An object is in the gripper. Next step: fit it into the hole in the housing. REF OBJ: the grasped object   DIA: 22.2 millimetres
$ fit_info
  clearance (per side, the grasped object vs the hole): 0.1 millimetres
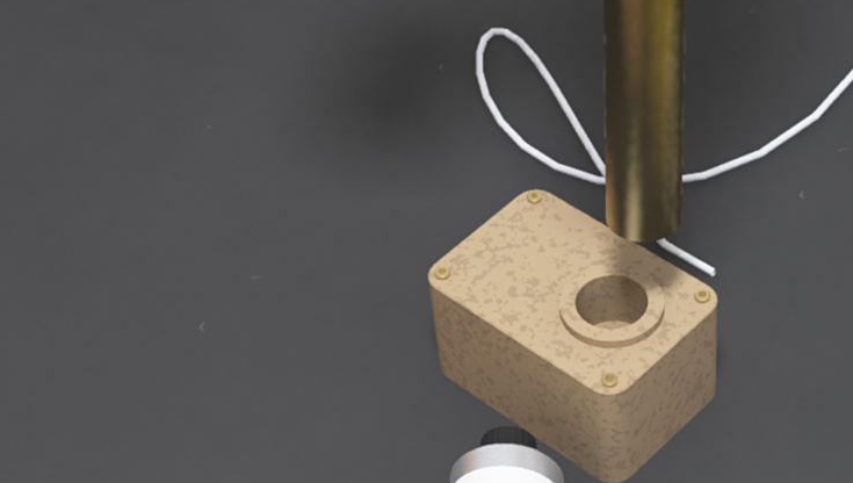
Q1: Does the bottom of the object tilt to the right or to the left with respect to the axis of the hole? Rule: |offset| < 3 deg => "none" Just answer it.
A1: none
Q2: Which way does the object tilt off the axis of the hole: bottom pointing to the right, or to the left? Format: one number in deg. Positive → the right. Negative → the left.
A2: -1
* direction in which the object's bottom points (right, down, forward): [0.07, 0.75, 0.66]
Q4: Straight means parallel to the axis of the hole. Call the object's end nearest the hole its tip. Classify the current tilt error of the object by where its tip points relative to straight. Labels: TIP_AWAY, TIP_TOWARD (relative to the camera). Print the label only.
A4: TIP_TOWARD
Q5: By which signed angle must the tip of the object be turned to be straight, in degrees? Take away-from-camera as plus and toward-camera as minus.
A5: +5°
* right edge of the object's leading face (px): (681, 217)
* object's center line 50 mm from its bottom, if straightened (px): (641, 90)
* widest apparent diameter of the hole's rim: 73 px
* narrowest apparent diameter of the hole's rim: 53 px
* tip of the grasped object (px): (643, 217)
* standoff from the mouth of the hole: 33.4 mm
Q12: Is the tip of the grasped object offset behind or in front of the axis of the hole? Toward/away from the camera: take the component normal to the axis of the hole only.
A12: behind
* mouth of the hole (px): (611, 301)
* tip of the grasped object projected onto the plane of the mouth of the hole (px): (645, 294)
